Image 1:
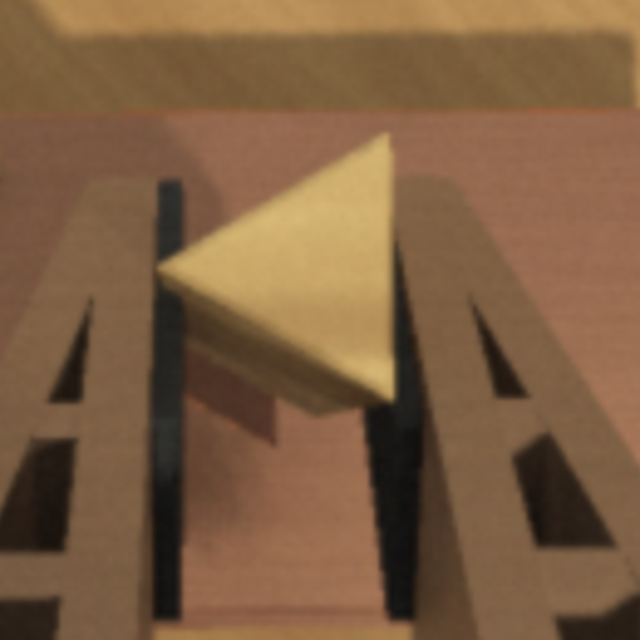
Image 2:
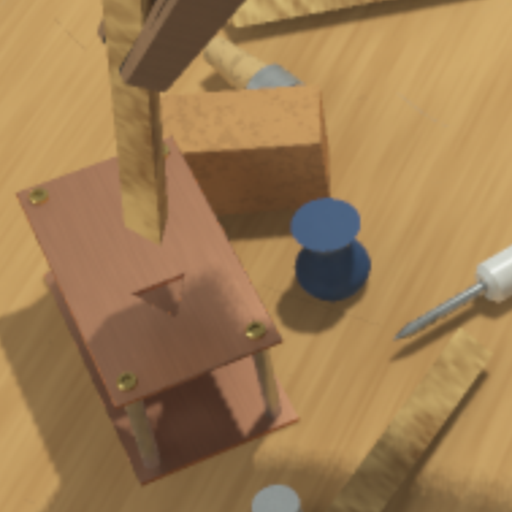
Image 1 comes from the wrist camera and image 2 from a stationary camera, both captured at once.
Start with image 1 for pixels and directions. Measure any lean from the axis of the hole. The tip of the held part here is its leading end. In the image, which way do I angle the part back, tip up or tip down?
Tip down

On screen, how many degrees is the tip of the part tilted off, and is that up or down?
7°, up

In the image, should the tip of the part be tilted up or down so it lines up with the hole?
down

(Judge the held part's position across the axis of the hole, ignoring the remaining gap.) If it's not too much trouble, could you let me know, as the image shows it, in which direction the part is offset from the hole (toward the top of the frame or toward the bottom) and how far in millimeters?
Toward the bottom of the frame, 1.8 mm

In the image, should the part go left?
Yes

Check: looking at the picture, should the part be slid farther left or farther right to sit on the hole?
Farther left

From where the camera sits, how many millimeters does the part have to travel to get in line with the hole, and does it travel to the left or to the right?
3.5 mm, to the left
